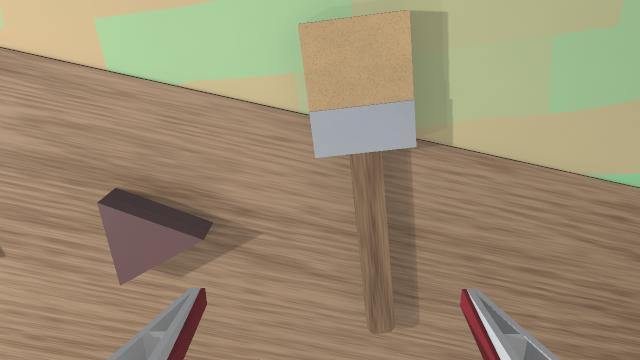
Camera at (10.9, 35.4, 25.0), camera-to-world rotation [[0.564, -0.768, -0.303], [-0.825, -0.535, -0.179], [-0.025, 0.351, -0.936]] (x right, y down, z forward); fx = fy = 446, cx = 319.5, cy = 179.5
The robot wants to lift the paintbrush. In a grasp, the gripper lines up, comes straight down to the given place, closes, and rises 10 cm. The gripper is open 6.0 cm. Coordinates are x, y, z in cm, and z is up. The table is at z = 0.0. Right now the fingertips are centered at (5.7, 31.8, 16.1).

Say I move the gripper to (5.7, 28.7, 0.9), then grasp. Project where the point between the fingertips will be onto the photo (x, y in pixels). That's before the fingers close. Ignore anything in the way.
(377, 163)

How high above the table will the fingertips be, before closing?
0.9 cm

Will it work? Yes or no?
Yes

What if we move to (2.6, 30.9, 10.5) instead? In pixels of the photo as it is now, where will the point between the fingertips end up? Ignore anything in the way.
(306, 276)
